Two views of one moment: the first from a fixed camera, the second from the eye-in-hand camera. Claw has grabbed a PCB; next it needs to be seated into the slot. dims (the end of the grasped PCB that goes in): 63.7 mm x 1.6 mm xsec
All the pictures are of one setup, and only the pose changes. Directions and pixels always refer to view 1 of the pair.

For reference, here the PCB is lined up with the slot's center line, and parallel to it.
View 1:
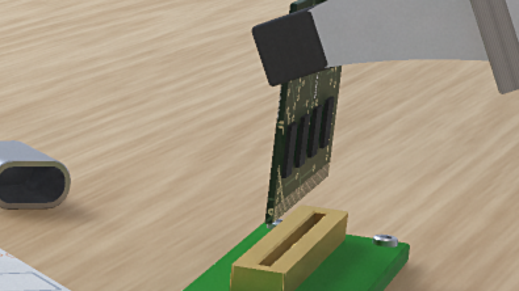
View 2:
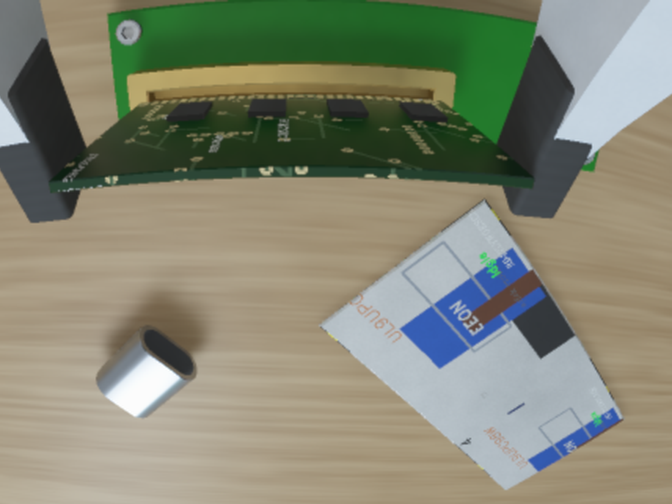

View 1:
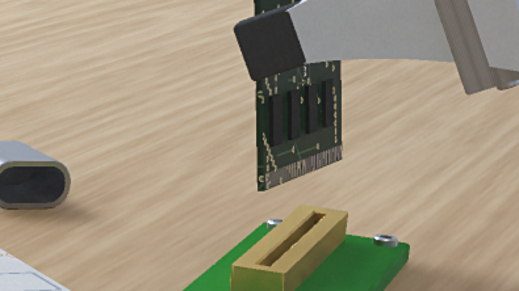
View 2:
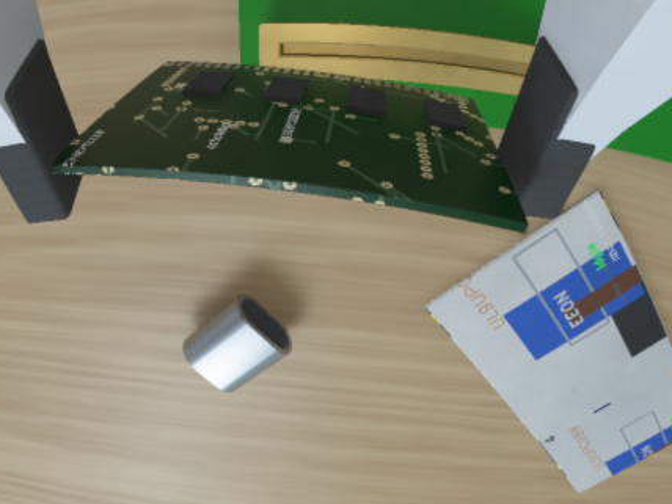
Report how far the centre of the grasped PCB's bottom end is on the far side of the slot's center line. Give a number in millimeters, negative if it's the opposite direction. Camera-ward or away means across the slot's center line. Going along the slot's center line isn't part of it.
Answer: 24
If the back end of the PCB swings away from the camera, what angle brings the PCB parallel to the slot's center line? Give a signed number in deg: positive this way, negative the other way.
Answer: -4
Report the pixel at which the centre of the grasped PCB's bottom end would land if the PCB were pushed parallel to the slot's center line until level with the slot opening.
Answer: (296, 215)
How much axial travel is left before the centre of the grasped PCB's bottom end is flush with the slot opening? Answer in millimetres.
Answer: 10 mm

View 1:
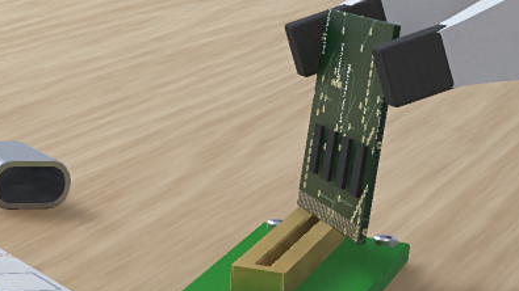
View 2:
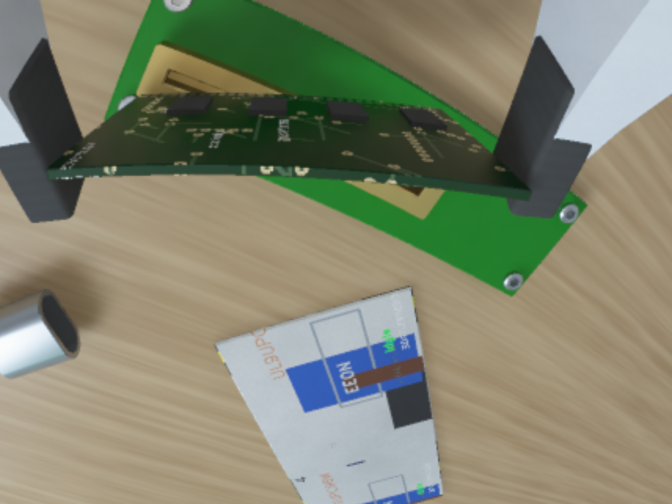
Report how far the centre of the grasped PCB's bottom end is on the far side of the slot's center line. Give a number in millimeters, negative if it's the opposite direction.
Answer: 6
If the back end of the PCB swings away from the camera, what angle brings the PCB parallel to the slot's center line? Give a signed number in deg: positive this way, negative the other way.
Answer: -5
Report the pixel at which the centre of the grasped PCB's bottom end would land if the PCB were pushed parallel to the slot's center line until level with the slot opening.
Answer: (327, 235)
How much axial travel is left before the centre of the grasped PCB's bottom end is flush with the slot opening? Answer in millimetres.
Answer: 3 mm

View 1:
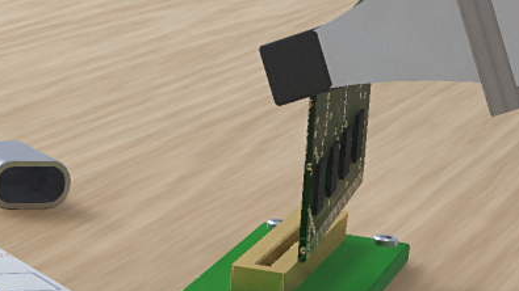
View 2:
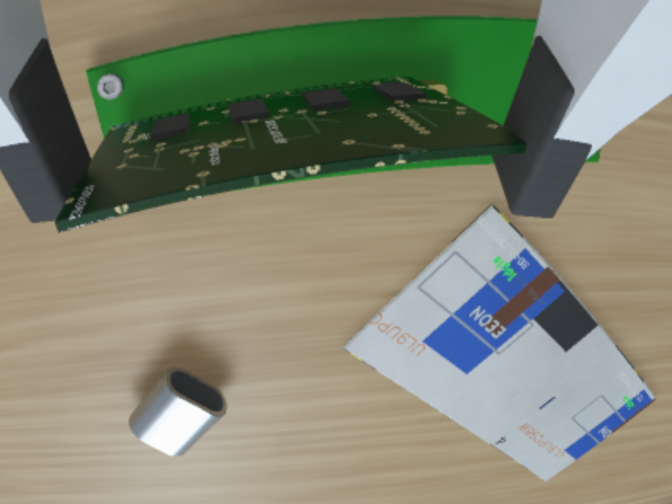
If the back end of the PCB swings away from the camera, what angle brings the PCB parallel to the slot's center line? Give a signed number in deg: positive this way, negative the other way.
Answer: 7
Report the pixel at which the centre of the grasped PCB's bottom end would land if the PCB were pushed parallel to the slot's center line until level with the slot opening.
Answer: (329, 239)
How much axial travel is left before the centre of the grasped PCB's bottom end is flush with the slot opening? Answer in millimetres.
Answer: 5 mm

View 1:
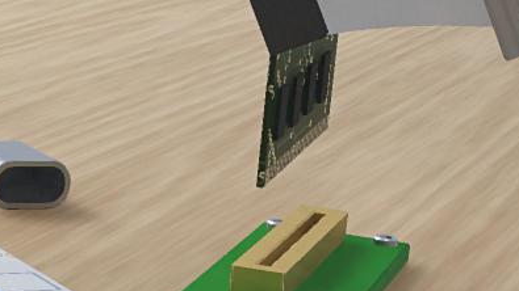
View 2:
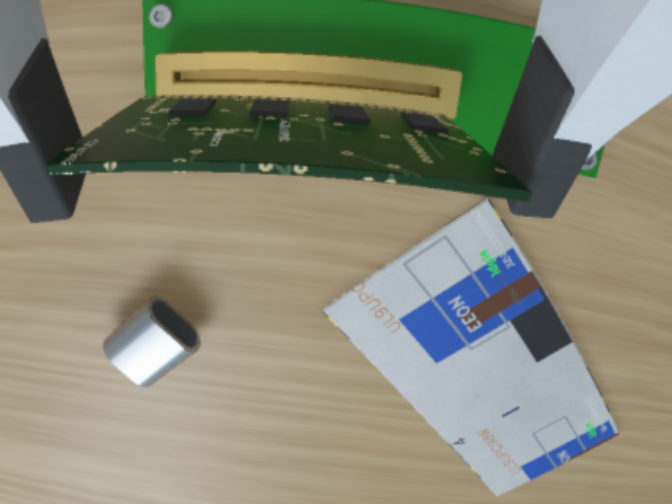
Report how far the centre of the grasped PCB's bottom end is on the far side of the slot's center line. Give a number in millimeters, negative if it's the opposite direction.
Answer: 2
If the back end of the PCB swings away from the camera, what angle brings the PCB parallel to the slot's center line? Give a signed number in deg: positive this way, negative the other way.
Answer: 4
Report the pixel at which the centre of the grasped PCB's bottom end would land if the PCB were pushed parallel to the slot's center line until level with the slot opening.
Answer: (284, 234)
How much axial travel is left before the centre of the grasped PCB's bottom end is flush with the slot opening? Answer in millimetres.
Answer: 19 mm

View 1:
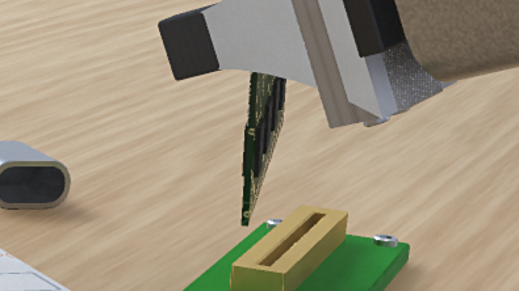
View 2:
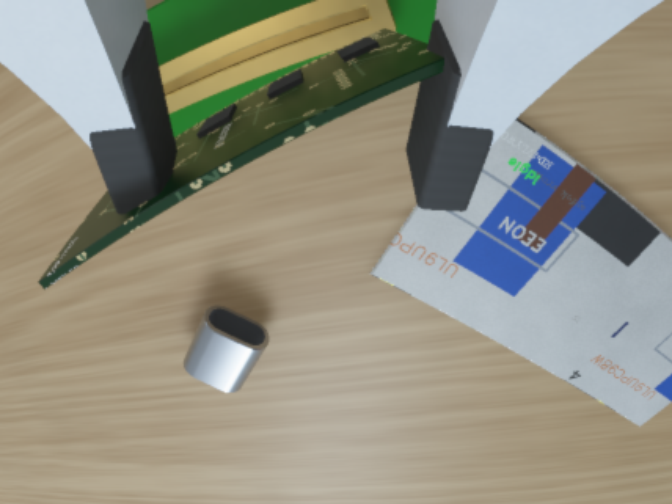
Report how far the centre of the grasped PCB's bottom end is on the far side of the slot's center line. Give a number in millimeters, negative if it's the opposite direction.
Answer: -3
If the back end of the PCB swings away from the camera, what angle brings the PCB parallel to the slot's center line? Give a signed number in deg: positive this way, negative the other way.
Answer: 12
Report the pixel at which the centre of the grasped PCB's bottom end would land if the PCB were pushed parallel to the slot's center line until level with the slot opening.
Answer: (255, 235)
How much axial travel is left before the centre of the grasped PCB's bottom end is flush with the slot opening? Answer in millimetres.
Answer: 15 mm
